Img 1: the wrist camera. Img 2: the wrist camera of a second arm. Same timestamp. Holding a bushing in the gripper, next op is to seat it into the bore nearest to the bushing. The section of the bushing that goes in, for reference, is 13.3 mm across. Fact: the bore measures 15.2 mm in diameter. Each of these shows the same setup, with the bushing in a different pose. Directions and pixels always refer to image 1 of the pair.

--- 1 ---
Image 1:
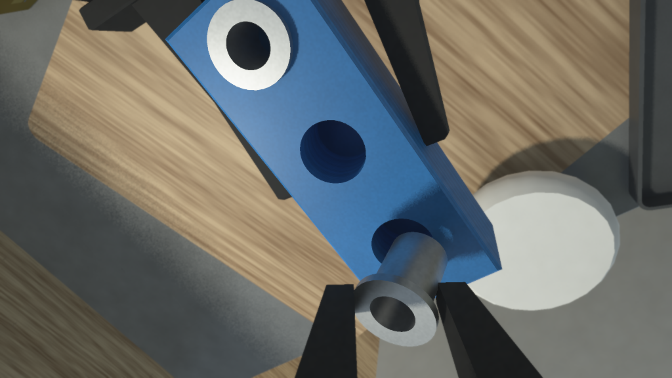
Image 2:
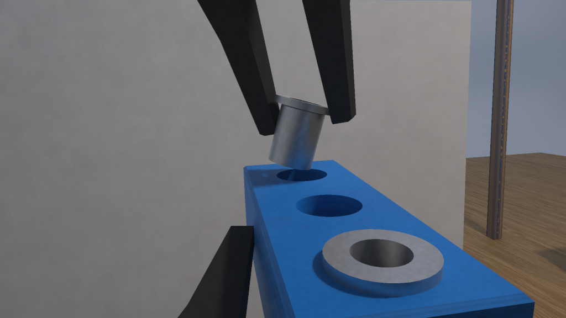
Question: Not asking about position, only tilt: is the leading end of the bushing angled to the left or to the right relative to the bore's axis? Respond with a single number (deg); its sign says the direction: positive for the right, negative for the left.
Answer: +14
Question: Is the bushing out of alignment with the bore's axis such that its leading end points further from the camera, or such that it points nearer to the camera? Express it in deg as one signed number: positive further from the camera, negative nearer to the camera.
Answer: -8
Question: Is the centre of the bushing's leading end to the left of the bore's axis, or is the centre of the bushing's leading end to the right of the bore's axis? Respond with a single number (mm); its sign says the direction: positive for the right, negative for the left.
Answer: +4
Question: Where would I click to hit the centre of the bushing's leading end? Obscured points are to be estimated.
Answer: (419, 255)
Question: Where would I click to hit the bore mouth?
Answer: (402, 246)

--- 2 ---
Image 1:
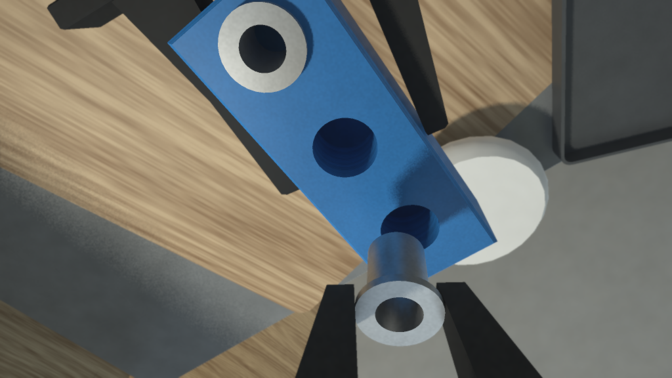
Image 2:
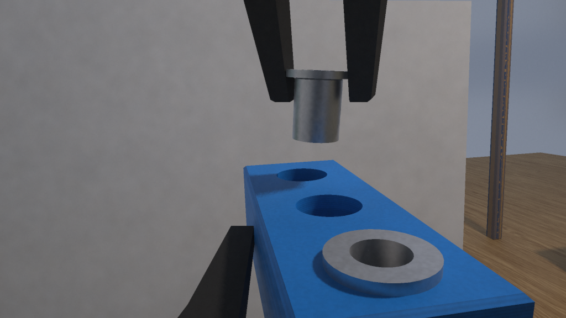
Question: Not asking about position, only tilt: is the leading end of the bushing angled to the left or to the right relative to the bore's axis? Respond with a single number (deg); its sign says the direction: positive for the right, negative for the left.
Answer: +4
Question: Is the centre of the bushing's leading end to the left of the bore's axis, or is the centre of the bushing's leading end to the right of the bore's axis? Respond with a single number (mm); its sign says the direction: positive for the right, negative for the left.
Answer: -5
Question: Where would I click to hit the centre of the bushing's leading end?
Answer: (395, 255)
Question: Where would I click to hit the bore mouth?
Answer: (409, 229)

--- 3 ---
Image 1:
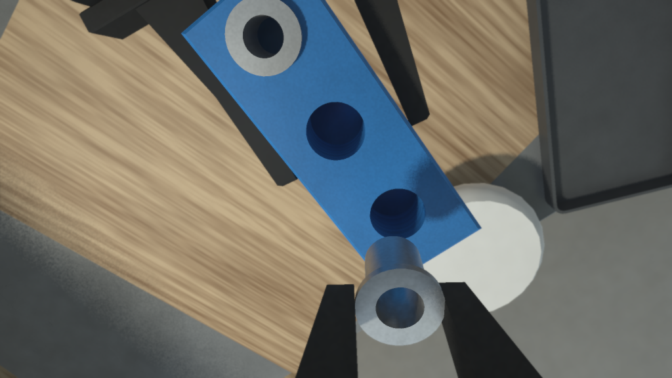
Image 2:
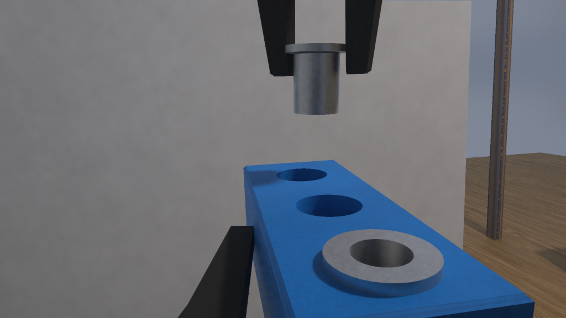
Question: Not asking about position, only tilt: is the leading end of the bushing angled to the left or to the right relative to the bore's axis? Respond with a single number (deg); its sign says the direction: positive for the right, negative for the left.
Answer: +1
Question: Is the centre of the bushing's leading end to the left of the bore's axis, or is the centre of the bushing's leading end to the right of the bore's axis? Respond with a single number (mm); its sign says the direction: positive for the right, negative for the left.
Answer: -4
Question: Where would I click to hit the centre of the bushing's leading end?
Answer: (392, 261)
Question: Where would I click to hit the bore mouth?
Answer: (397, 214)
